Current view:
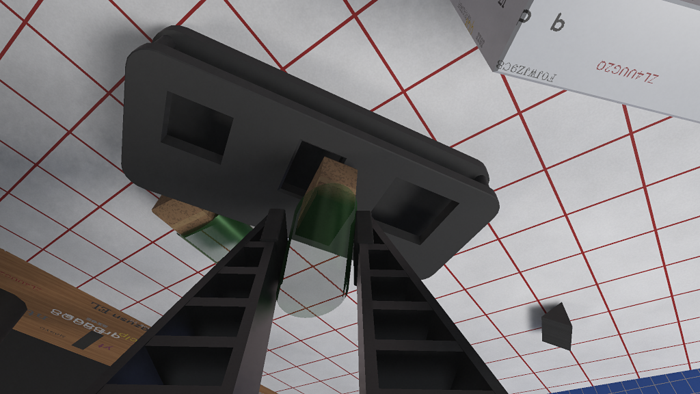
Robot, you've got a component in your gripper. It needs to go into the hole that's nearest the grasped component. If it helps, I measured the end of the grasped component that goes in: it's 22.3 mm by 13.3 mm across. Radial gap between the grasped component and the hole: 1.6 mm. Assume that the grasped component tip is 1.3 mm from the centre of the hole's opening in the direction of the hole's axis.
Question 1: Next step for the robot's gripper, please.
Tilt the component's rear end 2 degrees toward the viewer, pivoting on its leading end. Shift the component 8 mm to the left. Then guide it straight in.

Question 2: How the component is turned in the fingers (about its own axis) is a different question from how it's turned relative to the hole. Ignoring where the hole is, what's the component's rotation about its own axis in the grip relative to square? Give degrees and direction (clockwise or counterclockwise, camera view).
23° clockwise

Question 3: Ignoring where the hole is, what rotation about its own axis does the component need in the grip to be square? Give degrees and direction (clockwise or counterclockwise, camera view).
23° counterclockwise

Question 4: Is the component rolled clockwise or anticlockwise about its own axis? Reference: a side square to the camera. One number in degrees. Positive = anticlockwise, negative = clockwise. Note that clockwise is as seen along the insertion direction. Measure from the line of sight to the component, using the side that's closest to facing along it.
-15

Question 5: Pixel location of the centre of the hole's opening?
[310, 175]

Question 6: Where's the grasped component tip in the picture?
[329, 182]

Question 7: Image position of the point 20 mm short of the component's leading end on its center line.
[323, 220]

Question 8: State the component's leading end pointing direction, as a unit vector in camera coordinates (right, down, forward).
[0.08, -0.69, 0.72]

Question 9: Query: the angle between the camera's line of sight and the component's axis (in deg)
42

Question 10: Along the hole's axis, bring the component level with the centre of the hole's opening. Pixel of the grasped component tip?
[330, 179]

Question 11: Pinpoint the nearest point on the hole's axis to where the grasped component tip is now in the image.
[309, 177]
